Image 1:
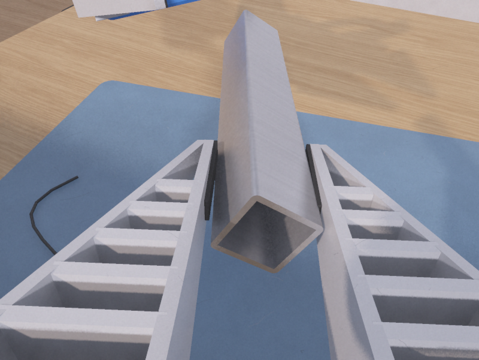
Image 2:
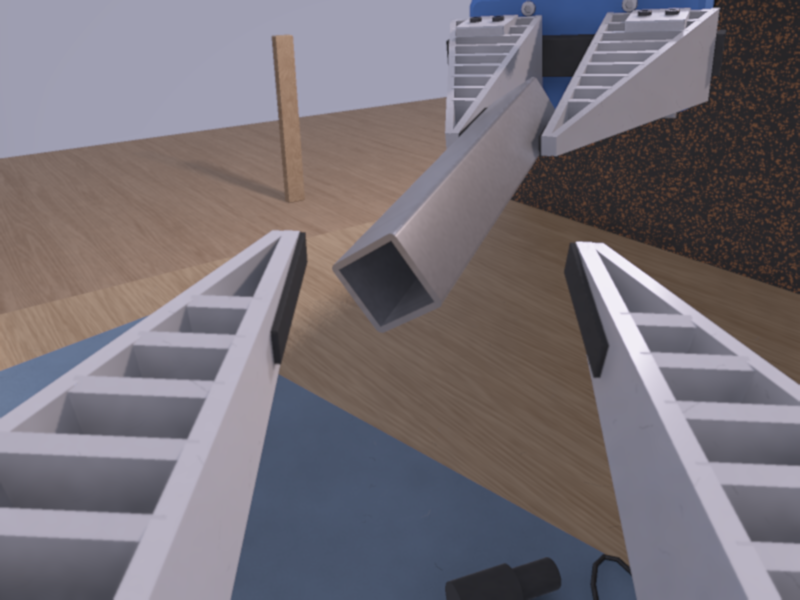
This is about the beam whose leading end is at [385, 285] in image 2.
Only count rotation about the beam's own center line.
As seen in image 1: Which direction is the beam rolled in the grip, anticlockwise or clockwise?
Clockwise
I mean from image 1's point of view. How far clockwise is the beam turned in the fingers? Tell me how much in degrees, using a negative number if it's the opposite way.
31.5
